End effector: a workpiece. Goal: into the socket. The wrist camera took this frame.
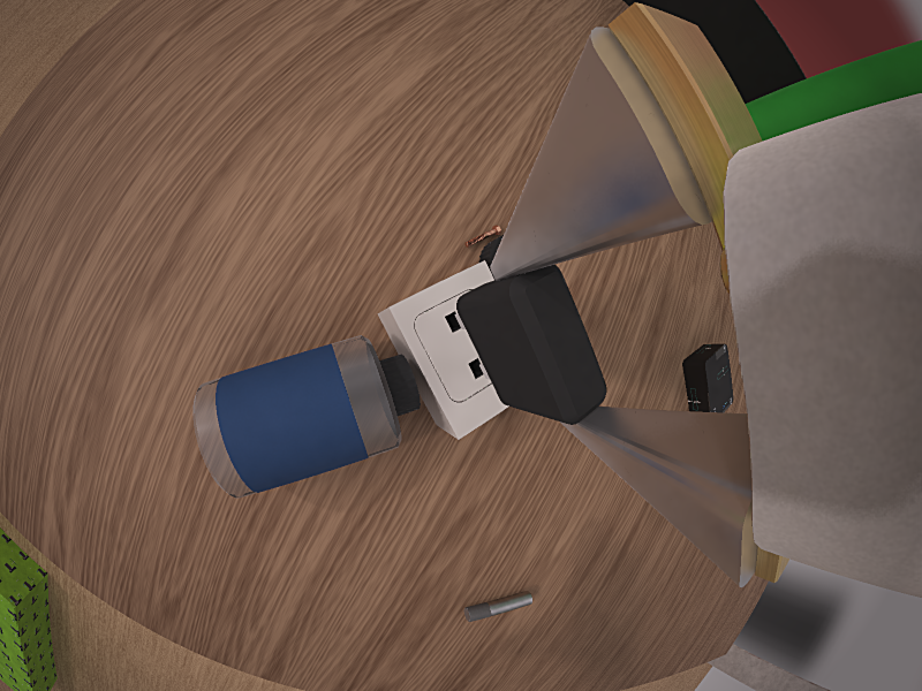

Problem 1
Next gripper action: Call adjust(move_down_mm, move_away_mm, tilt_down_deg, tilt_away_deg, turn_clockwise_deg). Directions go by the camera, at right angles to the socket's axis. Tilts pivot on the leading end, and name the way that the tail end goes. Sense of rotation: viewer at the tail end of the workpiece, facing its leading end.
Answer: adjust(0.2, 0.1, 0, 0, 0)
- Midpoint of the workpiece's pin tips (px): (474, 345)
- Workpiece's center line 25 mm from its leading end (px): (504, 345)
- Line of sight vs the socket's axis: 22°
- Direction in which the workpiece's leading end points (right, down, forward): [-0.37, 0.00, 0.93]
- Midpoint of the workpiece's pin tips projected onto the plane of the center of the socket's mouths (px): (465, 345)
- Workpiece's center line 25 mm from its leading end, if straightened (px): (504, 345)
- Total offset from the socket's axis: 0 mm
